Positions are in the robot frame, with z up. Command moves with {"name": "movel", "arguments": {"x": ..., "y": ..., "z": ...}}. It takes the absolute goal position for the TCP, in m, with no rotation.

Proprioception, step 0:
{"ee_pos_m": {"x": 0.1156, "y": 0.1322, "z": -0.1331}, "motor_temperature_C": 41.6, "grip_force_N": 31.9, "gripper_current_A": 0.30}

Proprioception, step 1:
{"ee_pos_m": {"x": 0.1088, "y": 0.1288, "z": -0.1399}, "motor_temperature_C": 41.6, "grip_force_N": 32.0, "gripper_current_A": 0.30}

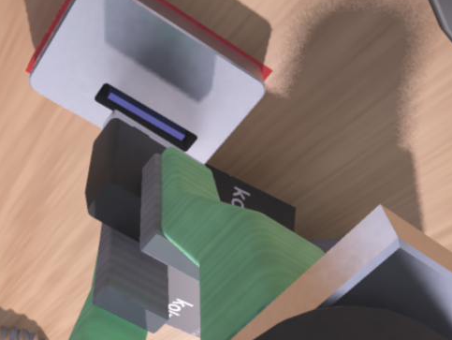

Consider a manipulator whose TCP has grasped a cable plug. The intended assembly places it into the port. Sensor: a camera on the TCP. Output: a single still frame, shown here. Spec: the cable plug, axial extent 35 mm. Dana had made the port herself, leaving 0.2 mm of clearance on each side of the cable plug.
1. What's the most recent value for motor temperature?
41.6 C
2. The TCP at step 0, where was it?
{"x": 0.1156, "y": 0.1322, "z": -0.1331}
